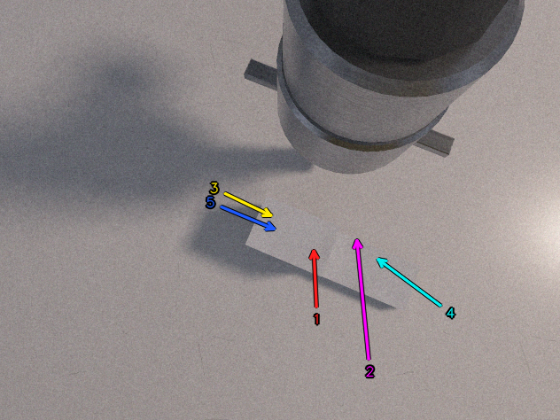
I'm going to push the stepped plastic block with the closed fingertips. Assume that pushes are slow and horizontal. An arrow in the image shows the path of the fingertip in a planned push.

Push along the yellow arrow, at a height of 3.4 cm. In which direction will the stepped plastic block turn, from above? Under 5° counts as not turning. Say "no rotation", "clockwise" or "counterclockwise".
no rotation
